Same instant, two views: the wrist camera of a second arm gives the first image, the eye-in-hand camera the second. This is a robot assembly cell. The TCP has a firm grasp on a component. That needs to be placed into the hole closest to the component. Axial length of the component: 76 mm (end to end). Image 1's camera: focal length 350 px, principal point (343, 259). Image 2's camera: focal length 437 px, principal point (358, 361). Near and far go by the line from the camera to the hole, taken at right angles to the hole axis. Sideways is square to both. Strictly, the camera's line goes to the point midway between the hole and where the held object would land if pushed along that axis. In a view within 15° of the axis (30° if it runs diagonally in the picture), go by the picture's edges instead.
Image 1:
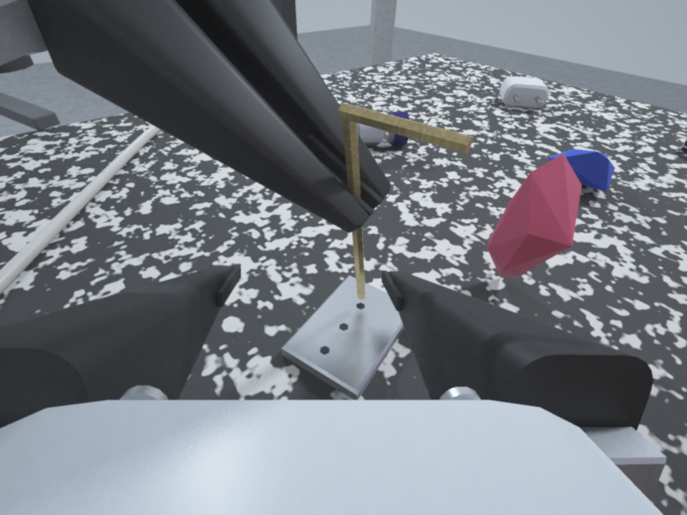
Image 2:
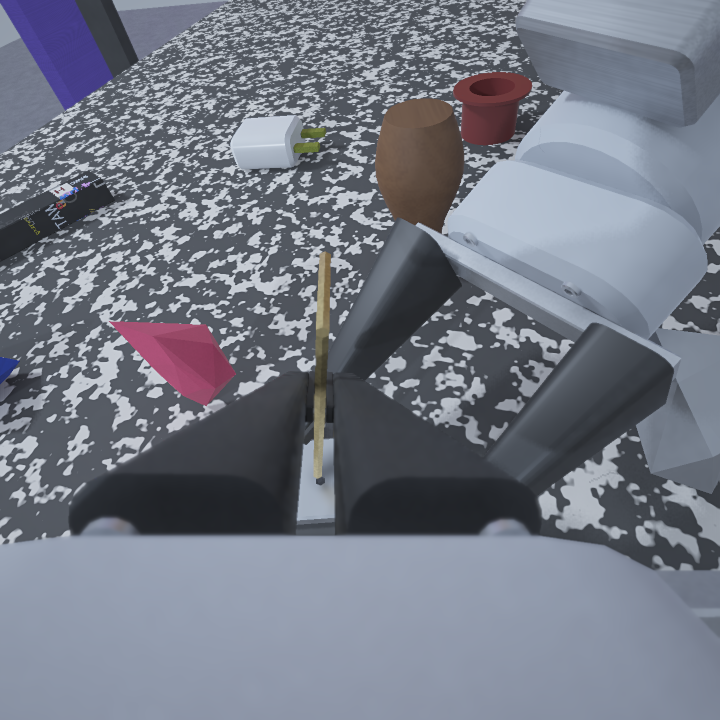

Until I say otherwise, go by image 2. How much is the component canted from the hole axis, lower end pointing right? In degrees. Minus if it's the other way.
-12

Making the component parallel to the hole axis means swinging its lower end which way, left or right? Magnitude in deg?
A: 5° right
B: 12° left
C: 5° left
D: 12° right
D
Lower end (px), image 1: (361, 296)
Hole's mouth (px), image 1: (360, 306)
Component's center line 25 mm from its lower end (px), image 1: (358, 255)
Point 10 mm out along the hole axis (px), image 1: (362, 288)
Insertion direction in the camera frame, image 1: [-0.02, 0.75, 0.67]
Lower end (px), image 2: (317, 474)
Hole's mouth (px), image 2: (320, 480)
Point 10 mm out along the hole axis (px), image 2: (314, 469)
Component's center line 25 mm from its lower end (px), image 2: (318, 438)
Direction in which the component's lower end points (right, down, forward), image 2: [-0.09, 0.64, 0.76]
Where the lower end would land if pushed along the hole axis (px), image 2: (320, 480)
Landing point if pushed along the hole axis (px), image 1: (360, 306)
